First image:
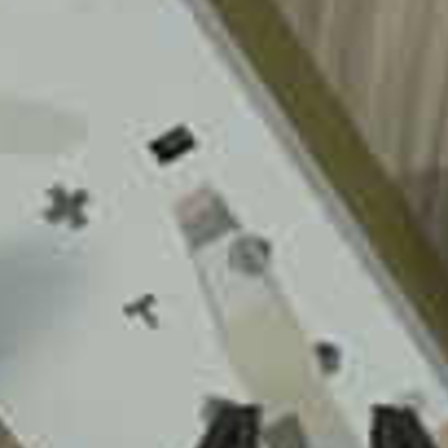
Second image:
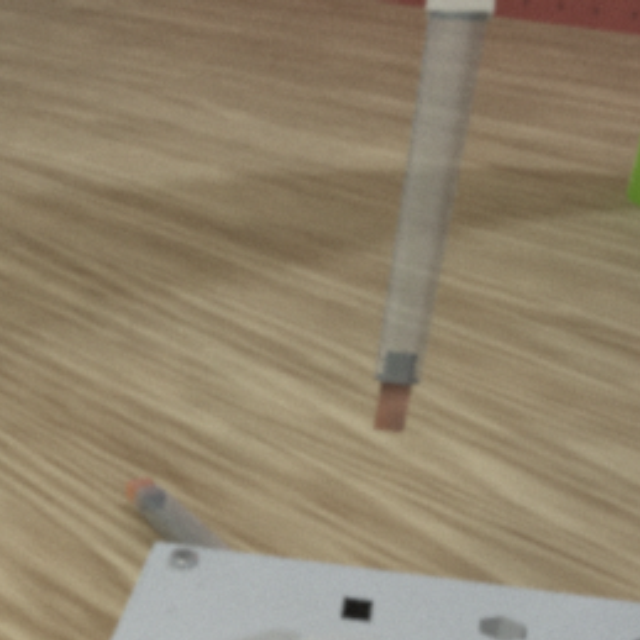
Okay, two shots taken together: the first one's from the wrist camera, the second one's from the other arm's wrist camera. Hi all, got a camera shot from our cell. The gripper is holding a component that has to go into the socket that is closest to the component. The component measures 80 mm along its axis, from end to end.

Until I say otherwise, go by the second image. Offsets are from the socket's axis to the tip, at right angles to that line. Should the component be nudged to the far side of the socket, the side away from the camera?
No

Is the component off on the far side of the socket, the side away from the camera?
Yes

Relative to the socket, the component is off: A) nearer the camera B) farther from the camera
B

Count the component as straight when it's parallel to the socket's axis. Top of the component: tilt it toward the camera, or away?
Toward

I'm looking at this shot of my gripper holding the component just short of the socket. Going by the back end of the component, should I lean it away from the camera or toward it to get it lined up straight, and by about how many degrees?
Toward the camera, 13°
